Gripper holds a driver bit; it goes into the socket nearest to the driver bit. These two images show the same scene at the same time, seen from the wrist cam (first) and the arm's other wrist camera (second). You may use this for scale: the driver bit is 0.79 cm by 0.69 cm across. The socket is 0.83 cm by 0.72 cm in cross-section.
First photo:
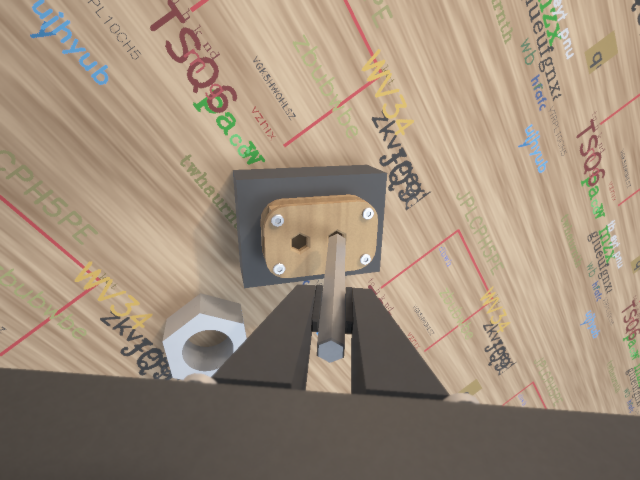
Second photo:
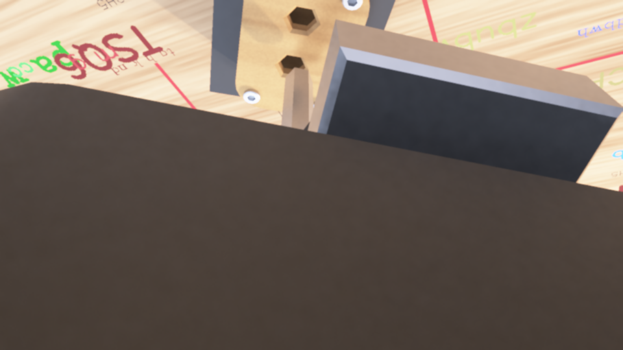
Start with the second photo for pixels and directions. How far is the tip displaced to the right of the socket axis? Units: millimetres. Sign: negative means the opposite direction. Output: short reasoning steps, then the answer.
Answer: Tip at (299, 79), socket at (291, 67)
Gap along the axis ≈ 7.3 mm
Pushed straight in, it lands at (300, 62)
Its miss has a component of 8.1 px to the right
Scale that way ≈ 3.4 px/mm
Offset = 8.1 / 3.4 = 2.4 mm
Answer: 2.4

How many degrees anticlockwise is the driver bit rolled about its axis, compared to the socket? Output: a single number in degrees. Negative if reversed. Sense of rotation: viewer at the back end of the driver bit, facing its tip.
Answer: -1

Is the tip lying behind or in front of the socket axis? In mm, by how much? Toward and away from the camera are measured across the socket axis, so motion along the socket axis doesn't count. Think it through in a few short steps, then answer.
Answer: The second photo: tip at (299, 79), socket at (291, 67)
The first photo: tip at (336, 241), socket at (336, 240)
Let g be the gap along the axis, d the offset away from the second photo's camera, and s the offset to the right in the second photo
s ≈ 2.4 mm
In the second photo it looks 3.2 mm out along the axis: 0.66 g + 0.75 d - 0.01 s = 3.2
In the first photo it looks -0.5 mm across the axis (right is positive): 0.83 d + 0.55 s = -0.5
Solving: g = 7.4 mm, d = -2.2 mm
Answer: In front, 2.2 mm

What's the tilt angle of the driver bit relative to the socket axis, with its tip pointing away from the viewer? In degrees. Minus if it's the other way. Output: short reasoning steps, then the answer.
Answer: Tip at (299, 79)
20 mm back along its center line: (298, 111)
If it were straight, that would be at (295, 132)
The difference has a component of 17.9 px toward the viewer
At about 2.65 px/mm, that's 17.9 / 2.65 = 6.8 mm
Its back end leans asin(6.8 / 20) = 20° that way, so its tip points away from the viewer
Answer: 20

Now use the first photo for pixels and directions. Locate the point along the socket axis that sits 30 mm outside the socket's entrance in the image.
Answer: (362, 268)

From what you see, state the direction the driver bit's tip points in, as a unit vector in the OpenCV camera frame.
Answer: [0.06, -0.39, 0.92]

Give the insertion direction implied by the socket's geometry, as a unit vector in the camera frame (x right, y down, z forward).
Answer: [-0.27, -0.35, 0.90]

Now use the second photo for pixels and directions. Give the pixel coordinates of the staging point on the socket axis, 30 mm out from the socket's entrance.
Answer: (285, 144)

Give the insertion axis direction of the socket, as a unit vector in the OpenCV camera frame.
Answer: [0.03, -0.81, 0.59]

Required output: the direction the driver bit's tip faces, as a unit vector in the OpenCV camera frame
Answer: [-0.01, -0.56, 0.83]

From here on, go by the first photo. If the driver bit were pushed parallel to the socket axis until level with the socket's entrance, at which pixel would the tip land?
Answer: (331, 236)
